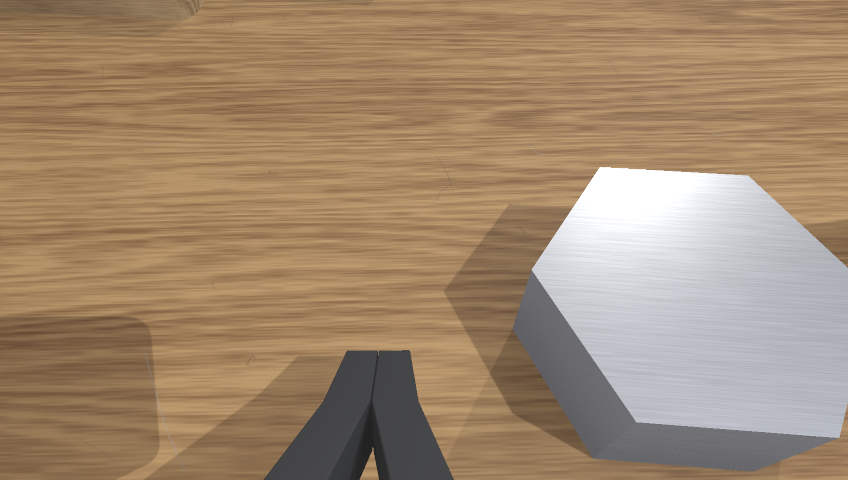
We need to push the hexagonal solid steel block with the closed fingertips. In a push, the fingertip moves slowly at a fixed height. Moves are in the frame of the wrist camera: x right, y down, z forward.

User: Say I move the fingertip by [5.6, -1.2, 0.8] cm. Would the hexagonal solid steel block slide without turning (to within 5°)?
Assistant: Yes

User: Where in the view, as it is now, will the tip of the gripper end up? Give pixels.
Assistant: [614, 313]

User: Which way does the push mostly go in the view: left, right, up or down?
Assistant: right

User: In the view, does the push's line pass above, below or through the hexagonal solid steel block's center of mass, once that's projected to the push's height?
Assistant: Through it
